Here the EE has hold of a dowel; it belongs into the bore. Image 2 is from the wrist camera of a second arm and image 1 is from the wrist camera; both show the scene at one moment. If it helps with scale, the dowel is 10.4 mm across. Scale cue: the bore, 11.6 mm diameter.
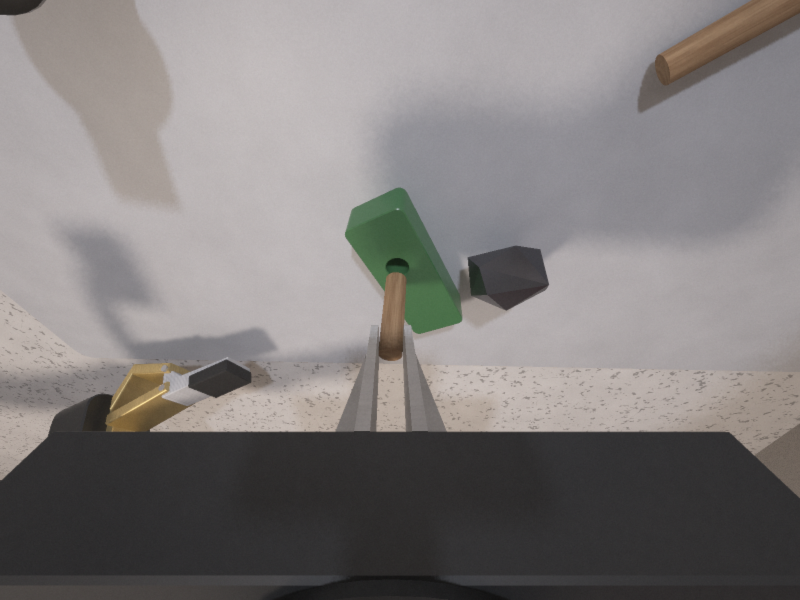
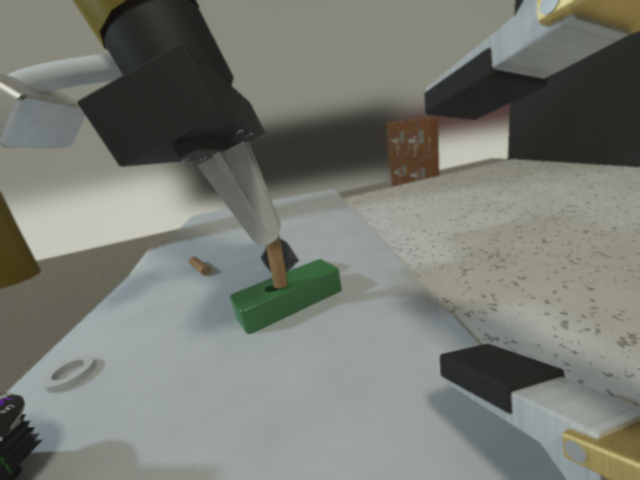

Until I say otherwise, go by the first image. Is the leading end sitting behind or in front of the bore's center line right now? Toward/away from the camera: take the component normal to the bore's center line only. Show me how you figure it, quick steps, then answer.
The first image: leading end at x=396, y=279, bore at x=397, y=267
The second image: leading end at x=280, y=284, bore at x=272, y=287
Let g be the gap along the axis, d the offset away from the first image's camera, and s the offset to the right in the first image
s ≈ -0.1 mm
In the first image it looks 6.1 mm out along the axis: 0.64 g + 0.77 d = 6.1
In the second image it looks 0.8 mm out along the axis: 0.89 g - 0.11 d + 0.44 s = 0.8
Solving: g = 1.7 mm, d = 6.5 mm
Answer: behind
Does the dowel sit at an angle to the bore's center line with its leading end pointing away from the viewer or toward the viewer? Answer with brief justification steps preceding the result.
If it were straight, the dowel would be seen about 42° from end-on
It's seen about 44° from end-on
Its tail end leans 44 - 42 = 2° away from the viewer, so its leading end points toward the viewer
Answer: toward
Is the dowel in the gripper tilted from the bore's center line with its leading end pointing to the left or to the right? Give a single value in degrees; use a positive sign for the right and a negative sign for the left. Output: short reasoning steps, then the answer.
Leading end at x=396, y=279
30 mm back along its center line: x=392, y=326
If it were straight, that would be at x=392, y=324
The difference has a component of 0.0 px to the right
At about 2.23 px/mm, that's 0.0 / 2.23 = 0.0 mm
Its tail end leans asin(0.0 / 30) = 0° that way
Answer: 0
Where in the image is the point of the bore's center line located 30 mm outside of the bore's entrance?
x=393, y=311
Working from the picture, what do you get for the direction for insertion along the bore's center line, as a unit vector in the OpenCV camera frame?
[0.06, -0.72, 0.69]
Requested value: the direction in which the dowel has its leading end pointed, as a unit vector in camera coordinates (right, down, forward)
[0.07, -0.75, 0.66]
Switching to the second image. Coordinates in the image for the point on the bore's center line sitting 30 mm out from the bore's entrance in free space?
x=263, y=251
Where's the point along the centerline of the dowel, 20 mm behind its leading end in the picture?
x=276, y=260
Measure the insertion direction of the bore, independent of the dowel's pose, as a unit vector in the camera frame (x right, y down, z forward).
[0.16, 0.92, 0.35]
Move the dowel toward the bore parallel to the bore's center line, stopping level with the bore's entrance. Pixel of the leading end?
x=281, y=286
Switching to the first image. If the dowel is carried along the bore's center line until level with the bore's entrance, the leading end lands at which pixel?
x=396, y=277
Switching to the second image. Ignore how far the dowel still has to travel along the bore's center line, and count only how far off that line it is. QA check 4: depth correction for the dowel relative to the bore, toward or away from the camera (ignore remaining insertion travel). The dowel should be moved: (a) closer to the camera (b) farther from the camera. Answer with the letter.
b
